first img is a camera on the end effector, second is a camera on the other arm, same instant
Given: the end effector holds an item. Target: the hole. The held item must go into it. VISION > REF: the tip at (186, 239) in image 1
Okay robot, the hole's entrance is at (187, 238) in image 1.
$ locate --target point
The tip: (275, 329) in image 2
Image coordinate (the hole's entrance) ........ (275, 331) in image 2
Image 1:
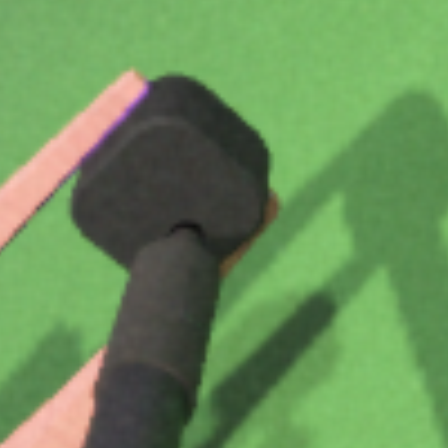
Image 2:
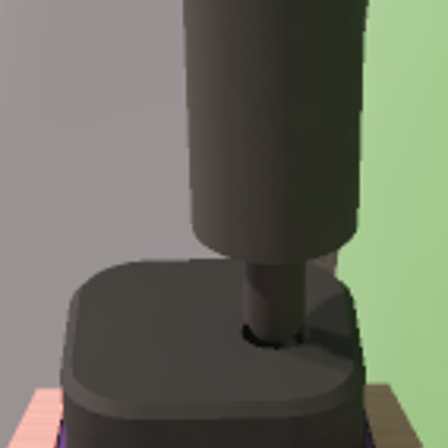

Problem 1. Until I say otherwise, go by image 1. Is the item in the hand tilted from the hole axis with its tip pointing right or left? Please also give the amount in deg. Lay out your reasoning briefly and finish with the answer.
Tip at (186, 239)
50 mm back along its center line: (136, 429)
If it were straight, that would be at (153, 420)
The difference has a component of 15.8 px left
At about 7.18 px/mm, that's 15.8 / 7.18 = 2.2 mm
Its tail end leans asin(2.2 / 50) = 3° that way, so its tip points right
=> right, 3 deg
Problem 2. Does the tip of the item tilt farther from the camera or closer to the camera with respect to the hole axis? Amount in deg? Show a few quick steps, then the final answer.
If it were straight, the item would be seen about 31° from end-on
It's seen about 33° from end-on
Its tail end leans 33 - 31 = 2° farther from the camera, so its tip points closer to the camera
=> closer, 2 deg
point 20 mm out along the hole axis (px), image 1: (176, 301)
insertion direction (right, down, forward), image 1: [0.05, -0.55, 0.83]
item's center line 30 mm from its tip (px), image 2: (274, 29)
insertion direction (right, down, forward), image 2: [0.01, 0.83, 0.56]
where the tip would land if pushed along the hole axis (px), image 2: (275, 332)
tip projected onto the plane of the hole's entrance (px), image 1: (186, 238)
